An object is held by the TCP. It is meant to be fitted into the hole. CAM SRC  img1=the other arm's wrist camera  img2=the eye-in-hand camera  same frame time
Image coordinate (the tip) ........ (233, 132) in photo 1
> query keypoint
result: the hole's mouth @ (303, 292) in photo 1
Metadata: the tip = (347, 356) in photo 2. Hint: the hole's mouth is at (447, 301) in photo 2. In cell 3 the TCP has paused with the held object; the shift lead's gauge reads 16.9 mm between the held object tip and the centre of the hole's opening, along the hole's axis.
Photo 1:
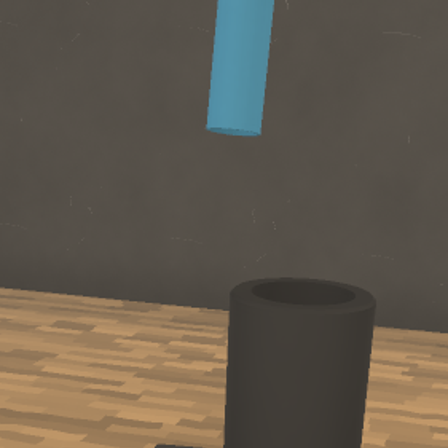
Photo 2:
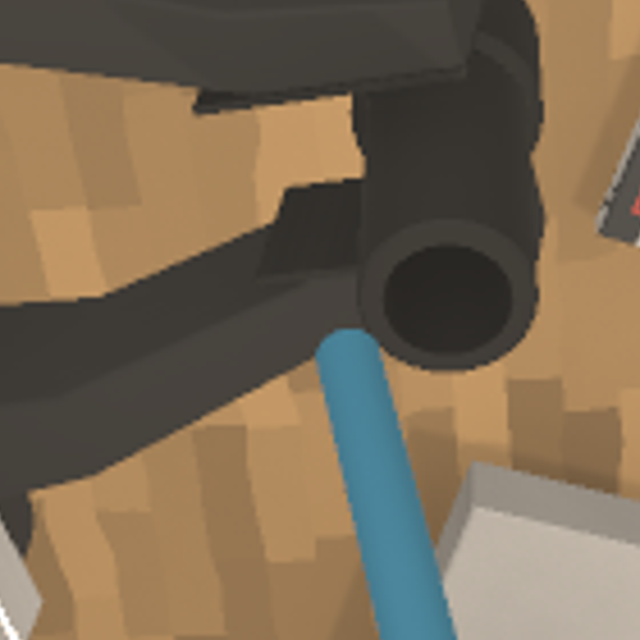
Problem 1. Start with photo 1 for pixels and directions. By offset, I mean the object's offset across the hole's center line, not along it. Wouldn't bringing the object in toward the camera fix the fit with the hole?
No

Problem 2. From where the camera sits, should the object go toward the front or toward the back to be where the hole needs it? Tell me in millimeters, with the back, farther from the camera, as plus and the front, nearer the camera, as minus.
+6.2 mm

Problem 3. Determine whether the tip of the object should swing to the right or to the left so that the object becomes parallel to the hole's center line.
Right

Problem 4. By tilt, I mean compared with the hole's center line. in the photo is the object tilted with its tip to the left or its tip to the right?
left

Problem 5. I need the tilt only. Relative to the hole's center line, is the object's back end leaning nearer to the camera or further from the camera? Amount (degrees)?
10° further

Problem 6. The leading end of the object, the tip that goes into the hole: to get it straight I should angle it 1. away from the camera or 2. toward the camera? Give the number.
1

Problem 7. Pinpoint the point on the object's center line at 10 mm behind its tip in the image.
(244, 21)

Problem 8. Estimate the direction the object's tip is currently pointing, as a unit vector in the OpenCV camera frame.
[-0.10, 0.97, 0.24]

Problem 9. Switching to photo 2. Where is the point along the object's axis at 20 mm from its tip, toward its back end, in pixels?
(386, 511)

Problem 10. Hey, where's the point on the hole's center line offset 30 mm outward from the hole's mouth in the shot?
(448, 516)

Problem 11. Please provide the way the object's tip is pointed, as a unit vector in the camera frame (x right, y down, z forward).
[-0.18, -0.70, 0.69]

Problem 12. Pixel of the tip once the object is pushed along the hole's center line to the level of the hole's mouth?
(353, 242)

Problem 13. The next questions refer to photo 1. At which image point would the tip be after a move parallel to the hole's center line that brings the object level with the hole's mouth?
(226, 301)

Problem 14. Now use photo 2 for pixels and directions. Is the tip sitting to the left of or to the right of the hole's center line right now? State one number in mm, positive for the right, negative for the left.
-8.4

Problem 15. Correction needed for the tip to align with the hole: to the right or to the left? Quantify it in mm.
8.4 mm right
